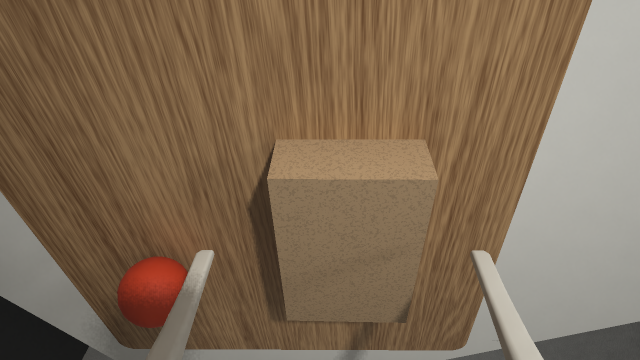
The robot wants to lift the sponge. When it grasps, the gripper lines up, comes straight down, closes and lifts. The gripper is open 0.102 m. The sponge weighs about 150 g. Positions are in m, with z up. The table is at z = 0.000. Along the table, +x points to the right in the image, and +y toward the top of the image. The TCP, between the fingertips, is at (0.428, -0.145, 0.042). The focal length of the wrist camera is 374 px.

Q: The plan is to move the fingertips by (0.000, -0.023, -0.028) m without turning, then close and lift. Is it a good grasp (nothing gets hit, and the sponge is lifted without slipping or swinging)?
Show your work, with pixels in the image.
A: Open fingertips: (235, 239) and (441, 239)
Their height above the table: 0.013 m
Way in: clear.
The fingers overlap it by 0.015 m from their tips.
Width at the pads: 0.064 m
Once gripped, the pads press on it head-on.
Weight: about 150 g
Center of mass: (347, 240), 0.002 m horizontally from the middle of where it's gripped
The pads can hold that.
Answer: Yes

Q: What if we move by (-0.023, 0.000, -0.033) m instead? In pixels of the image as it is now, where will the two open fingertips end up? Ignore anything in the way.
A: (182, 197) and (399, 196)
